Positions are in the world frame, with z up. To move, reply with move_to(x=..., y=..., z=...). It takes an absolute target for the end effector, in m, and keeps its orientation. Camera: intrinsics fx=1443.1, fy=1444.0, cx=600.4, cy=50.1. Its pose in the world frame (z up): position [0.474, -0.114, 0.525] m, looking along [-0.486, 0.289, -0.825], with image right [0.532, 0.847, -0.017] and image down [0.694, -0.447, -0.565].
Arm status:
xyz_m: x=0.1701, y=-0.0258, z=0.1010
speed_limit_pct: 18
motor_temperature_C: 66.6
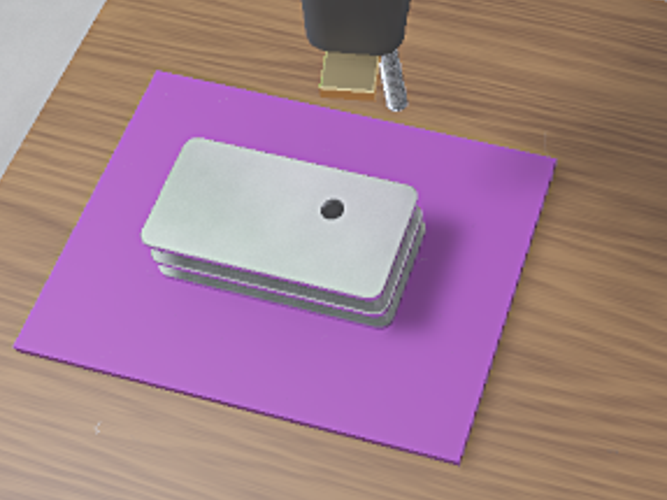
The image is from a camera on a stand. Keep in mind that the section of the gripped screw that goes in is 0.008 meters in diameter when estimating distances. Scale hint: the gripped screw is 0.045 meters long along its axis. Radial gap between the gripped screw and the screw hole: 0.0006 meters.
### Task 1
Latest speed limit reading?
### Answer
18%

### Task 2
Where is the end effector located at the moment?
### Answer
x=0.1701, y=-0.0258, z=0.1010

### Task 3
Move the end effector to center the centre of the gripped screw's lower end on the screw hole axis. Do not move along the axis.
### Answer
move_to(x=0.1803, y=-0.0638, z=0.1010)
